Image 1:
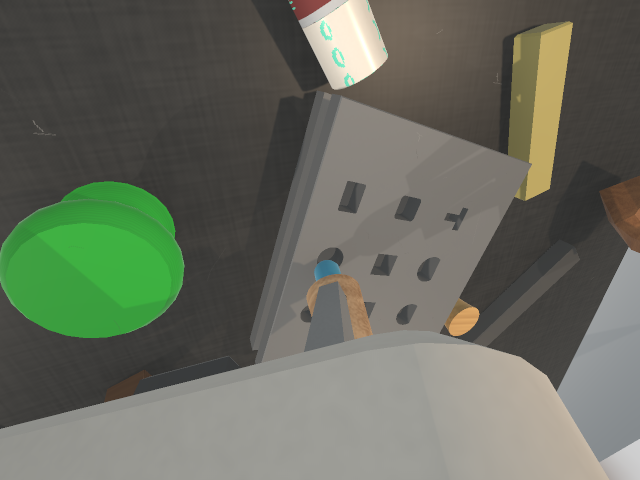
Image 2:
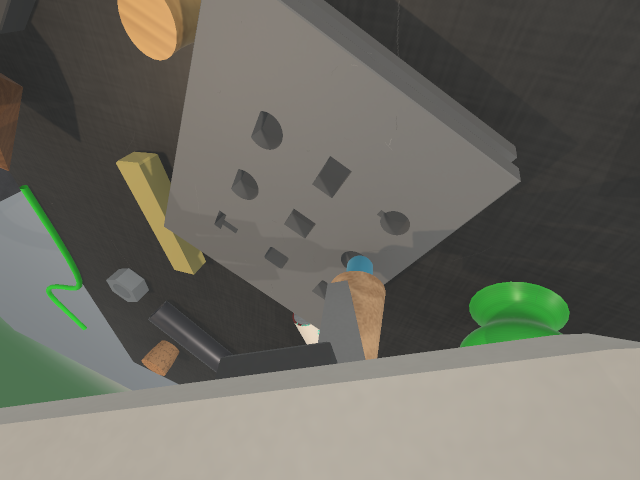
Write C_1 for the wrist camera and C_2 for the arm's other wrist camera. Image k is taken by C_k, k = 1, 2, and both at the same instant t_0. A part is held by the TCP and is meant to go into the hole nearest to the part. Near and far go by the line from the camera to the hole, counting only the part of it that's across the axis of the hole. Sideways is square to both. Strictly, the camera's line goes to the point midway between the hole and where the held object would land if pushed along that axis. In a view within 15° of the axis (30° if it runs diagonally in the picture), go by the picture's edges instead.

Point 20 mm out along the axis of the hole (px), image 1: x=351, y=289
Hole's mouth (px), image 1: x=330, y=259
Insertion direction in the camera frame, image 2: [0.36, -0.62, 0.70]
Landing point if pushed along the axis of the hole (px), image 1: x=324, y=265
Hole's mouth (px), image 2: x=354, y=261
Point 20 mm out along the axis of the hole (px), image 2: x=338, y=299
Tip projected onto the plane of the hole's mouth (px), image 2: x=361, y=260
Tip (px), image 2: x=360, y=263

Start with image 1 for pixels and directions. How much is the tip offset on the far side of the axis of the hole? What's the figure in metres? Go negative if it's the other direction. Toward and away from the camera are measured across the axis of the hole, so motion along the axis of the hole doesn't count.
0.0007

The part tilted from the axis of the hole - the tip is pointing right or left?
Right

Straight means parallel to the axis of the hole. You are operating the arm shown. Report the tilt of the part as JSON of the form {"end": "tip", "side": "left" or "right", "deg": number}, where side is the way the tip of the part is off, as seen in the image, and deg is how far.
{"end": "tip", "side": "right", "deg": 12}
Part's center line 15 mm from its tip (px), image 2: x=357, y=291
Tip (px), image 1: x=325, y=268
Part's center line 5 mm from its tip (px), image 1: x=328, y=276
